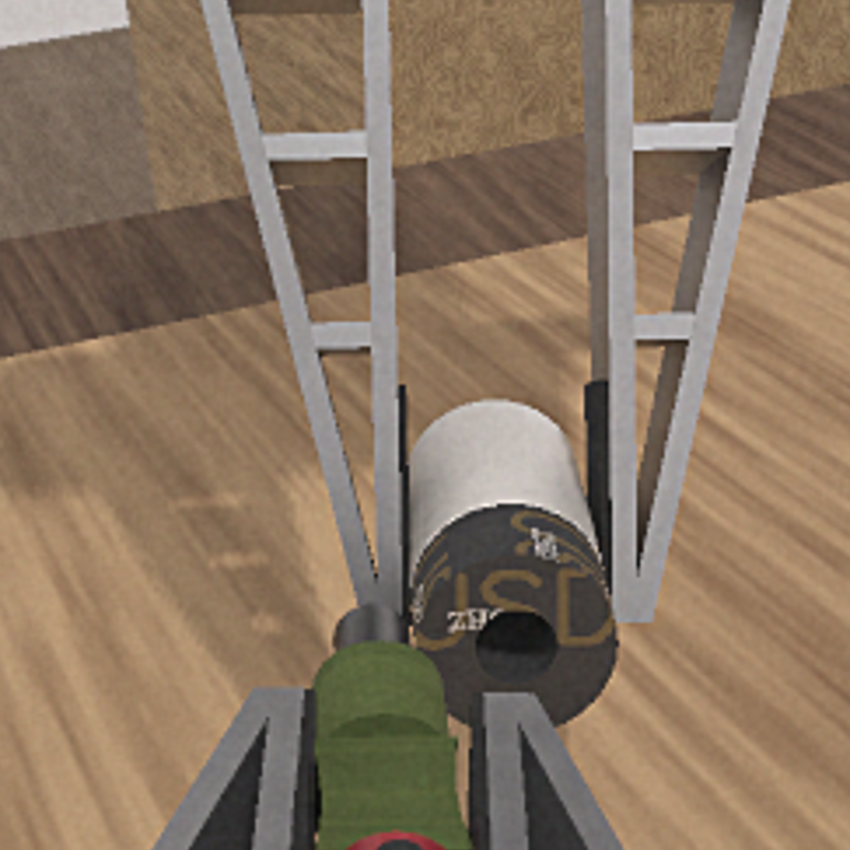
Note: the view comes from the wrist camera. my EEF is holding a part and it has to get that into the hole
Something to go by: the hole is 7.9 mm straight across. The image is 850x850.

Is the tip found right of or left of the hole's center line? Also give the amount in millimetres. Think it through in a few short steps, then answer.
Tip at (371, 636), hole at (516, 646)
Gap along the axis ≈ 12.6 mm
Pushed straight in, it lands at (370, 576)
Its miss has a component of 139.4 px left
Scale that way ≈ 10.56 px/mm
Offset = 139.4 / 10.56 = 13.2 mm
So: Left, 13.2 mm
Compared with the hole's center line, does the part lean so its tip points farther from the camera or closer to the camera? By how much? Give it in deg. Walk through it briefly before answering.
If it were straight, the part would be seen about 27° from end-on
It's seen about 29° from end-on
Its back end leans 29 - 27 = 2° farther from the camera, so its tip points closer to the camera
So: Closer, 2°
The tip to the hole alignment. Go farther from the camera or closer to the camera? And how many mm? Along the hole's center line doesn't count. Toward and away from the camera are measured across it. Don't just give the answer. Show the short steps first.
Tip at (371, 636), hole at (516, 646)
Gap along the axis ≈ 12.6 mm
Pushed straight in, it lands at (370, 576)
Its miss has a component of 82.5 px closer to the camera
Scale that way ≈ 9.48 px/mm
Offset = 82.5 / 9.48 = 8.7 mm
So: Farther, 8.7 mm
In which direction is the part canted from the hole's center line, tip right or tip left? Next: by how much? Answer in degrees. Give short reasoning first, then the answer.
Tip at (371, 636)
30 mm back along its center line: (388, 821)
If it were straight, that would be at (375, 811)
The difference has a component of 12.1 px right
At about 12.99 px/mm, that's 12.1 / 12.99 = 0.9 mm
Its back end leans asin(0.9 / 30) = 2° that way, so its tip points left
So: Left, 2°
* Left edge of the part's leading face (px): (332, 640)
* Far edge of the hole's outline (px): (519, 683)
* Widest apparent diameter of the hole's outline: 83 px
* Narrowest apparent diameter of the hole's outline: 73 px
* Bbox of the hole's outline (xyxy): [475, 609, 557, 683]
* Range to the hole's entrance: 21.4 cm
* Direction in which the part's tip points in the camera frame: [-0.04, -0.46, 0.89]
